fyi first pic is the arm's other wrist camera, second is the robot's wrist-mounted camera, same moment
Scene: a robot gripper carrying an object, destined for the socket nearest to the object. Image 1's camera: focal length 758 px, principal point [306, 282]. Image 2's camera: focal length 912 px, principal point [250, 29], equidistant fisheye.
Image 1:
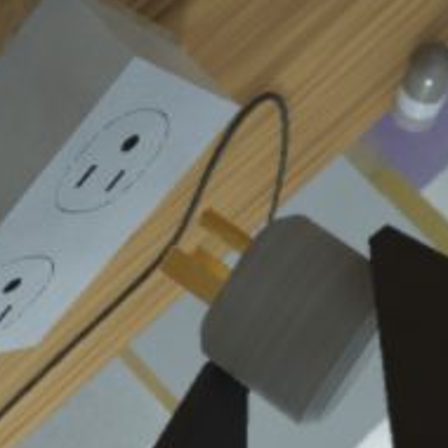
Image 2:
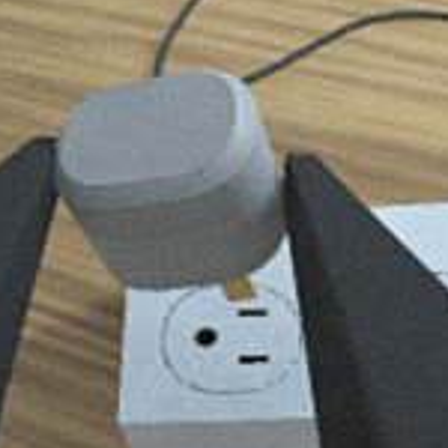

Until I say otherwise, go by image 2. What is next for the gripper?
Swing the object's back end 11° right, pivoting on its tip. Move the object 0.8 mm right. Then guide it straight in.
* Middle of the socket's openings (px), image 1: [114, 162]
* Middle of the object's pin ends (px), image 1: [190, 237]
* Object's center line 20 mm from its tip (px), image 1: [259, 287]
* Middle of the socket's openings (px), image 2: [231, 336]
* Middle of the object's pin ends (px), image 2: [219, 276]
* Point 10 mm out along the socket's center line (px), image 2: [228, 314]
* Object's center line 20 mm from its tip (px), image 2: [192, 221]
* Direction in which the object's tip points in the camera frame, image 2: [0.24, 0.73, 0.64]
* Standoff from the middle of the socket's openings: 25.7 mm
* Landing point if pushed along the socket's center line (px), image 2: [227, 336]
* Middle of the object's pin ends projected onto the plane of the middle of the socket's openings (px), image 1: [116, 160]
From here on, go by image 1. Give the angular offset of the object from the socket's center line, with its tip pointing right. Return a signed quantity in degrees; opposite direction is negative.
-10
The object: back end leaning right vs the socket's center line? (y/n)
Yes
